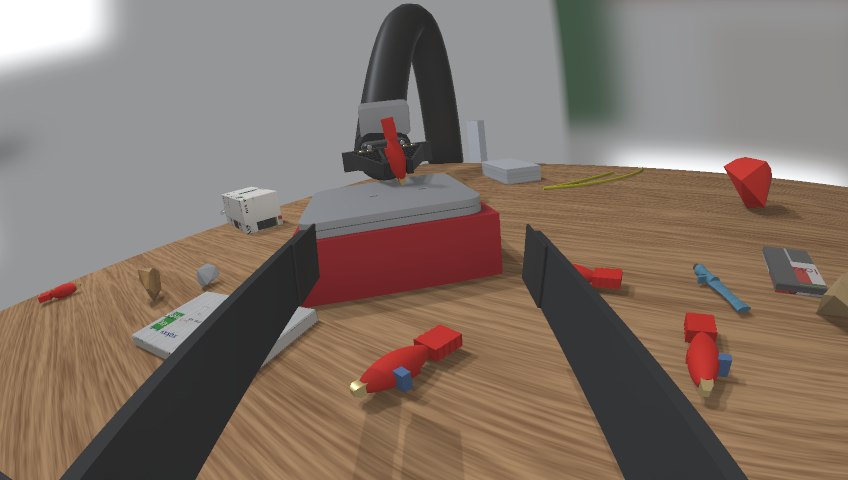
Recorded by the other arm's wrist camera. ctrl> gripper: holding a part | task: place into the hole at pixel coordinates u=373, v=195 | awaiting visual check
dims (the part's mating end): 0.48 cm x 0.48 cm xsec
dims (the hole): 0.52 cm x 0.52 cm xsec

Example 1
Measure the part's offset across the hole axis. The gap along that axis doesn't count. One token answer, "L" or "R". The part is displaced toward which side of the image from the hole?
R
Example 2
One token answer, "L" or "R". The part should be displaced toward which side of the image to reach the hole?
L
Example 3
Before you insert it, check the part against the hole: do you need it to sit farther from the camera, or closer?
Closer
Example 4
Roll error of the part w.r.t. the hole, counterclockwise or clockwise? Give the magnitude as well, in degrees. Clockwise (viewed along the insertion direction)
Unclear from this view: probably between 22 degrees clockwise and 52 degrees counterclockwise. A closer look or another angle would help.
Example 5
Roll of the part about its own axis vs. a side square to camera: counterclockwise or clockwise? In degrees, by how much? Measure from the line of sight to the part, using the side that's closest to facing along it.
Hard to tell from this view: somewhere between 10 degrees clockwise and 64 degrees counterclockwise. A closer look or another angle would help.
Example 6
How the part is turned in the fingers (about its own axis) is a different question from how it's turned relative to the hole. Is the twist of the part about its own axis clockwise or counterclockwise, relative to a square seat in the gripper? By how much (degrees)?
Can't tell exactly from this view: probably between 49 degrees clockwise and 25 degrees counterclockwise. A closer look or another angle would help.
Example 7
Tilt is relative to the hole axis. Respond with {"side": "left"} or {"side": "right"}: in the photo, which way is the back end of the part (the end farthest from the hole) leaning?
{"side": "left"}
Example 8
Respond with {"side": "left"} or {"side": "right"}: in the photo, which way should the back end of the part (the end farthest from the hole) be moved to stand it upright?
{"side": "right"}
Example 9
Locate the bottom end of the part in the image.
[403, 184]
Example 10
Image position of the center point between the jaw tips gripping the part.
[398, 168]
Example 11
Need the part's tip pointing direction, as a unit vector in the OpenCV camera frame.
[0.23, 0.92, 0.31]
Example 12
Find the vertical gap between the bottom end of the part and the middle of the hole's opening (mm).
0.3 mm
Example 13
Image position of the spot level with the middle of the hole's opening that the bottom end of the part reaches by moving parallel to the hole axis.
[403, 185]
